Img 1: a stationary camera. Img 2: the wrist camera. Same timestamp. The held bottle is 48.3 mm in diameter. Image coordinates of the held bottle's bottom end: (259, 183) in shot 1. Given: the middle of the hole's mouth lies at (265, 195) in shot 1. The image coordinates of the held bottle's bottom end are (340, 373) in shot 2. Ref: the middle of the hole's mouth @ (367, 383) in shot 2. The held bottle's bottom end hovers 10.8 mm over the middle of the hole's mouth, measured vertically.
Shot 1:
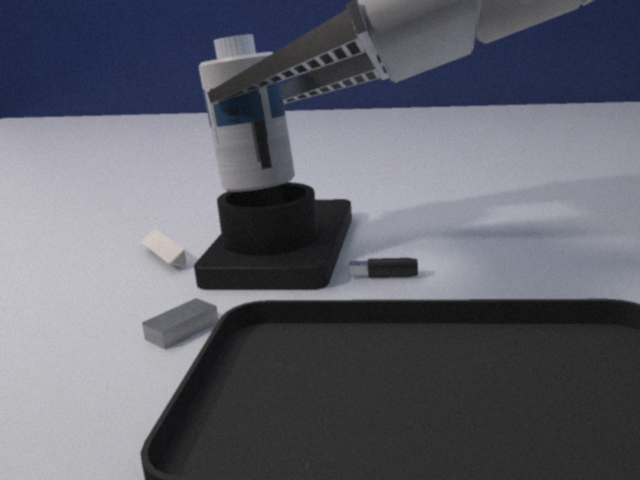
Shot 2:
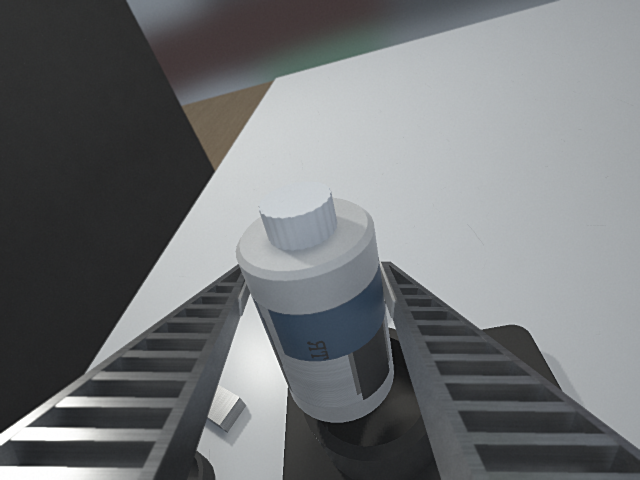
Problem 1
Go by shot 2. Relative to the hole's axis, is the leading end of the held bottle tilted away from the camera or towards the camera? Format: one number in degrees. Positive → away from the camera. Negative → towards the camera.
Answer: -4
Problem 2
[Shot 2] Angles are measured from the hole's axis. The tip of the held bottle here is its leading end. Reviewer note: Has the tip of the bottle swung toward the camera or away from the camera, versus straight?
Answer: The tip has swung 4° toward the camera.
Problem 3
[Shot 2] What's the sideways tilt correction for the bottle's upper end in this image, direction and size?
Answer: Left, 6°
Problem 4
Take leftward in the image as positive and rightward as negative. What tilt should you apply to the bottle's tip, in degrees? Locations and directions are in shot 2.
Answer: -6°
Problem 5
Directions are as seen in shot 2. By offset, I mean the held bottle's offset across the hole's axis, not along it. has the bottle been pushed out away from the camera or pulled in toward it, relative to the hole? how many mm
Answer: pushed out away from the camera, 4 mm
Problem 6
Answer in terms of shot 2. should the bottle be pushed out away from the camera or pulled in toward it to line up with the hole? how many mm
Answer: pulled in toward the camera, 4 mm
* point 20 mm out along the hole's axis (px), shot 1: (262, 165)
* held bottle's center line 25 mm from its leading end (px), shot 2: (331, 337)
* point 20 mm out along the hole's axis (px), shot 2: (358, 360)
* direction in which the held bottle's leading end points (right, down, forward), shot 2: [0.20, 0.82, 0.54]
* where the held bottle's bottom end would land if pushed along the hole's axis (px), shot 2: (346, 385)
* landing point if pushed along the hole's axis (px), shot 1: (260, 199)
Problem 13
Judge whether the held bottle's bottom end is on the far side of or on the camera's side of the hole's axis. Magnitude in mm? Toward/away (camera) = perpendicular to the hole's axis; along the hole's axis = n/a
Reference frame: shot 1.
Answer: 10 mm to the camera's side
